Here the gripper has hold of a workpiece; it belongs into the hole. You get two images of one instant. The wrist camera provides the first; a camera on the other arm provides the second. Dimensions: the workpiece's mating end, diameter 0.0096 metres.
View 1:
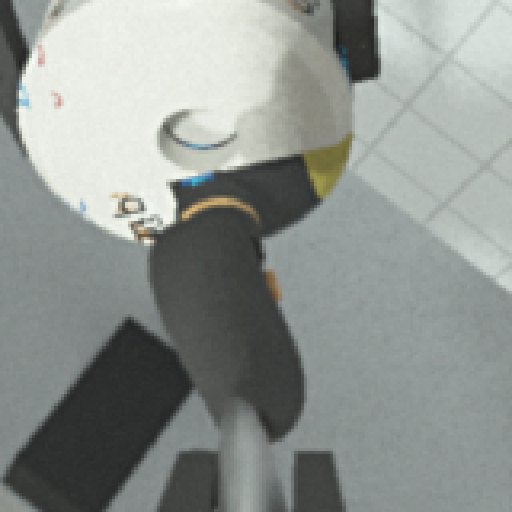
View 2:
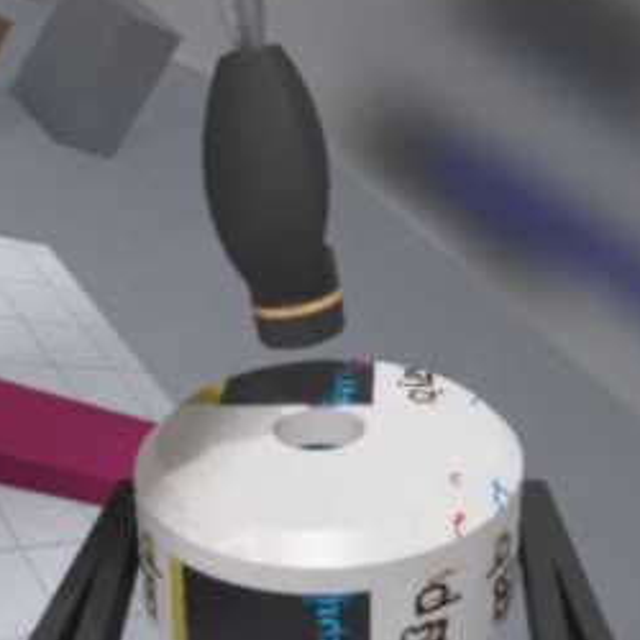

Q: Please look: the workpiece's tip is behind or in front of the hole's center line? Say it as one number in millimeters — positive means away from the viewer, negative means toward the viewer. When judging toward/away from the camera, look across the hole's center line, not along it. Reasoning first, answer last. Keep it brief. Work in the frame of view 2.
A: View 2: leading end at (302, 332), hole at (319, 426)
View 1: leading end at (215, 210), hole at (197, 142)
Let g be the gap along the axis, d the offset away from view 2's camera, and s the offset to the right in view 2
s ≈ -1.6 mm
In view 2 it looks 10.0 mm out along the axis: 0.88 g + 0.47 d = 10.0
In view 1 it looks 3.2 mm across the axis (right is positive): 0.51 d - 0.86 s = 3.2
Solving: g = 9.5 mm, d = 3.6 mm
Final answer: 3.6

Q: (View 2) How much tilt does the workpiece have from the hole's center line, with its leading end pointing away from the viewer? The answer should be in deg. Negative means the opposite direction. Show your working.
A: If it were straight, the workpiece would be seen about 67° from end-on
It's seen about 70° from end-on
Its back end leans 70 - 67 = 3° away from the viewer, so its leading end points toward the viewer
Final answer: -3

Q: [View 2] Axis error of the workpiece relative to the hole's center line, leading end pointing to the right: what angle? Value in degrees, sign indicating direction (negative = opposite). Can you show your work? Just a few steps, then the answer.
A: Leading end at (302, 332)
30 mm back along its center line: (251, 58)
If it were straight, that would be at (297, 56)
The difference has a component of 46.3 px to the left
At about 9.92 px/mm, that's 46.3 / 9.92 = 4.7 mm
Its back end leans asin(4.7 / 30) = 9° that way, so its leading end points to the right
Final answer: 9

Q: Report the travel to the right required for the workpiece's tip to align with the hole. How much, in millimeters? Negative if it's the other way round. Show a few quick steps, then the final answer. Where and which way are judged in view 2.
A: Leading end at (302, 332), hole at (319, 426)
Gap along the axis ≈ 9.4 mm
Pushed straight in, it lands at (304, 411)
Its miss has a component of 14.8 px to the left
Scale that way ≈ 9.14 px/mm
Offset = 14.8 / 9.14 = 1.6 mm
Final answer: 1.6
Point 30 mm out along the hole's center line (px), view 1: (170, 323)
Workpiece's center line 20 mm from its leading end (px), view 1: (231, 334)
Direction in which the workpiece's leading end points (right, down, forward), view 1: [-0.17, -0.57, 0.81]
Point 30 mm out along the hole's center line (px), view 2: (315, 154)
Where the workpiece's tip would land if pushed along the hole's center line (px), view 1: (221, 160)
